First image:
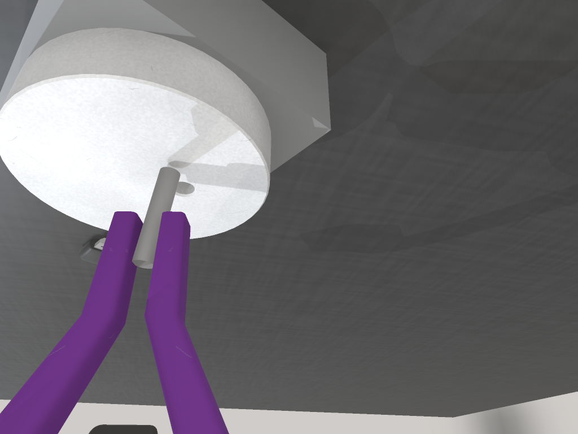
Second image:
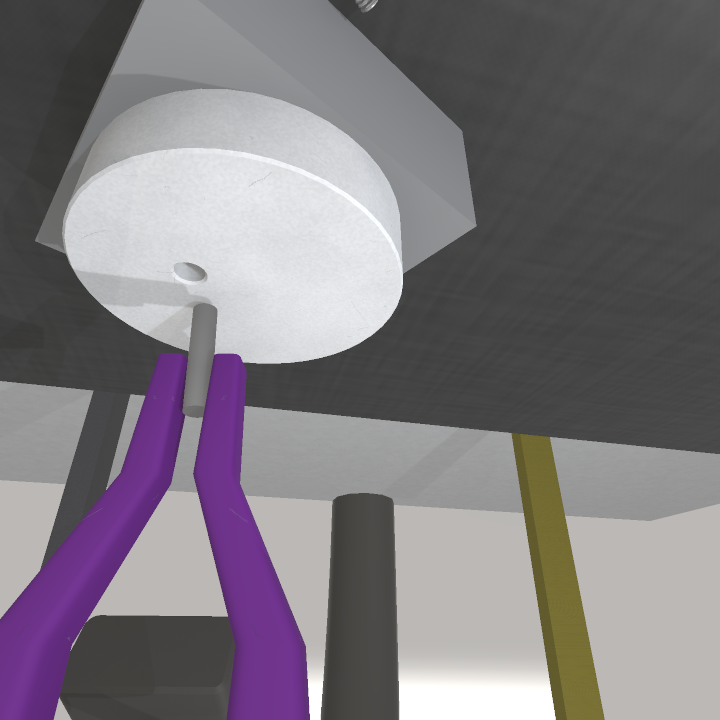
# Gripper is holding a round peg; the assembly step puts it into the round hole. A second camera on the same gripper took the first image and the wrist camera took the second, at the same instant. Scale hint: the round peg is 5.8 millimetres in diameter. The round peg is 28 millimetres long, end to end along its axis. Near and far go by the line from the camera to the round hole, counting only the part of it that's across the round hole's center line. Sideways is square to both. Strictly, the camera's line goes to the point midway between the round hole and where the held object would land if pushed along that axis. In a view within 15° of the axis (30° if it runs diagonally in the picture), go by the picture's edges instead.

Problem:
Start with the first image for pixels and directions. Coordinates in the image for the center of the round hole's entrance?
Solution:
(183, 189)

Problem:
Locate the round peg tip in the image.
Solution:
(170, 172)

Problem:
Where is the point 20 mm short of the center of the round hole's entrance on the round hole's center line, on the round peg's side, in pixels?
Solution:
(173, 246)

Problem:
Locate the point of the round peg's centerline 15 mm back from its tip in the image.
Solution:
(156, 218)

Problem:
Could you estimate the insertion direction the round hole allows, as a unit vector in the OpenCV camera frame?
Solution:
[0.00, -0.85, 0.53]

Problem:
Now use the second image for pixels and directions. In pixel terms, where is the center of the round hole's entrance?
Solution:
(189, 274)

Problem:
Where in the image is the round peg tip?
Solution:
(205, 310)

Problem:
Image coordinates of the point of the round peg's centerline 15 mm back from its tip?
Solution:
(201, 361)

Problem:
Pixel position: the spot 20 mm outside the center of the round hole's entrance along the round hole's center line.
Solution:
(172, 348)

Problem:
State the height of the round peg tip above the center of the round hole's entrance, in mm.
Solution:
2.3

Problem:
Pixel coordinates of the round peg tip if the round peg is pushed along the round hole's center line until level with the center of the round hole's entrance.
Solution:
(206, 303)

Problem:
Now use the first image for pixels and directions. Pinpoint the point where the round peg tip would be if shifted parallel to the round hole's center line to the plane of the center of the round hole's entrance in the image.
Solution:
(171, 166)

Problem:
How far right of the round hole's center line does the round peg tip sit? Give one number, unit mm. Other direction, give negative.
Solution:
-4.5

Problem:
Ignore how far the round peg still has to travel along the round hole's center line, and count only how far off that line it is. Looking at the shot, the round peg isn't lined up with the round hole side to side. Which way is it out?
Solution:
Left

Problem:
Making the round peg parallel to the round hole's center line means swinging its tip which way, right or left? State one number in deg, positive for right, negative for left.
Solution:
-4.7

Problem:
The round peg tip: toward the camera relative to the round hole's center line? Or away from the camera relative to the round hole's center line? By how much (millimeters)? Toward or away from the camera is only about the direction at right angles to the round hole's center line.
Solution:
10.6 mm toward

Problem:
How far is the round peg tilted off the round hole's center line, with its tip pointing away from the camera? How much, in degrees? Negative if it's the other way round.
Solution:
-5.3

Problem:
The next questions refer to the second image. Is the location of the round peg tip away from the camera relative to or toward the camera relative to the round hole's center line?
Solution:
Away

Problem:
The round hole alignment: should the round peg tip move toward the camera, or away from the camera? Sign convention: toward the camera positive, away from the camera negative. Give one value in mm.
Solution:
10.2

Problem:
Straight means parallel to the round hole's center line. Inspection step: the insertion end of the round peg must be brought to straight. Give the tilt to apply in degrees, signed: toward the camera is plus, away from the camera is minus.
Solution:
5.6°

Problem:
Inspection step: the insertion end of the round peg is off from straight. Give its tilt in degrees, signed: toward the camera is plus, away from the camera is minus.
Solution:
-5.6°
